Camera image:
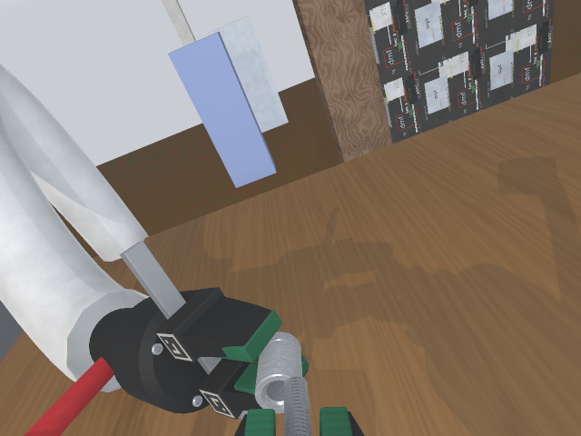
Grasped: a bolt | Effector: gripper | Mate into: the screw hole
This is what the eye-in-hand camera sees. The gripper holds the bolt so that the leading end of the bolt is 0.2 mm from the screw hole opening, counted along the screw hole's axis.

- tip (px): (295, 384)
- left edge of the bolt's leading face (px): (284, 384)
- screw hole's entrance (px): (279, 395)
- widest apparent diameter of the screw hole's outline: 26 px
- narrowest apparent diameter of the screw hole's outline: 21 px
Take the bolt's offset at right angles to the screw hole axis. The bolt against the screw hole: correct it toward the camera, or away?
away
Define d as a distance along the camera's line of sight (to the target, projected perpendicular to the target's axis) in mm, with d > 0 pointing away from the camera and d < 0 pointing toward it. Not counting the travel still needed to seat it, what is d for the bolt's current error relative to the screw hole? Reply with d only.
-5
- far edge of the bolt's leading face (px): (295, 393)
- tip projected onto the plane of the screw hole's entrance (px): (295, 383)
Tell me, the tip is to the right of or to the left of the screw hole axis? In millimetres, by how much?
6 mm right
